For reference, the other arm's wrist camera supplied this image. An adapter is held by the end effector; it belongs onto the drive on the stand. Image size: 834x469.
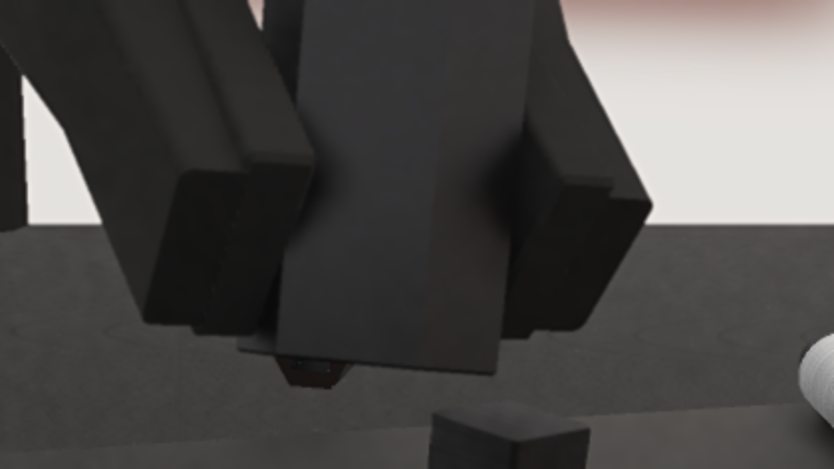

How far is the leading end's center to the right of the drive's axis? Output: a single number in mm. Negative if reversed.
-12.1
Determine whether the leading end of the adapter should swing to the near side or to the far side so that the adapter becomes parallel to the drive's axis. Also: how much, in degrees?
12° to the far side
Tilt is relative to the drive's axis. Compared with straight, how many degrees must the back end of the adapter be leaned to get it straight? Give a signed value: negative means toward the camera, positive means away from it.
-12°
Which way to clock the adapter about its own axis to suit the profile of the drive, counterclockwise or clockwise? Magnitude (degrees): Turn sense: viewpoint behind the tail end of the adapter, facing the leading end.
22° counterclockwise
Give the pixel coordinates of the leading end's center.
(364, 364)
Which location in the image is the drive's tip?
(511, 419)
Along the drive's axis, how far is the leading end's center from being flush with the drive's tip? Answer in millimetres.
3.5 mm
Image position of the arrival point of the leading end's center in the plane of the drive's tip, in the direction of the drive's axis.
(361, 406)
